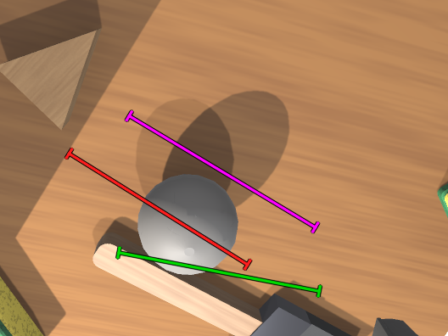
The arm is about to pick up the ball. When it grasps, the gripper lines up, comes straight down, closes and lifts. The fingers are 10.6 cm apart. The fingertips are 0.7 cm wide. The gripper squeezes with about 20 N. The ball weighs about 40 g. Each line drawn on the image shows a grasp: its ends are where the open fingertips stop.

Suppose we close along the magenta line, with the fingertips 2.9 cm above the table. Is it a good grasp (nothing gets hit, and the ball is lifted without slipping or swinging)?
No.
